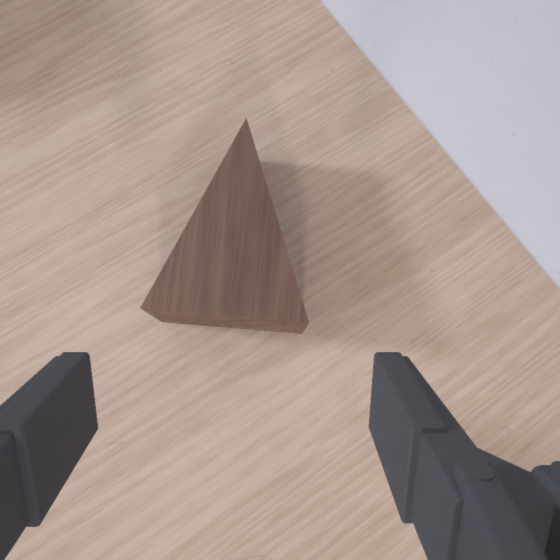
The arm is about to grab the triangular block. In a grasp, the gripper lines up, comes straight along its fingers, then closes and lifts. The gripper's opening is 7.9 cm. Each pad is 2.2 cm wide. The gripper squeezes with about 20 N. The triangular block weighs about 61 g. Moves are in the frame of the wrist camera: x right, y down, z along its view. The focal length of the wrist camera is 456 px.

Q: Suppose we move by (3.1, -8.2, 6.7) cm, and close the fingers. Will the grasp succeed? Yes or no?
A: No

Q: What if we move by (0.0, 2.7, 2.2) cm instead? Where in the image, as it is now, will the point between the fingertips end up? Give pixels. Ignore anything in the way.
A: (240, 456)

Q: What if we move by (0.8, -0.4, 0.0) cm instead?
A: (262, 377)

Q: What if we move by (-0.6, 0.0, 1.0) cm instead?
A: (217, 383)

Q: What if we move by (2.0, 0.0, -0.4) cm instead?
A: (305, 395)
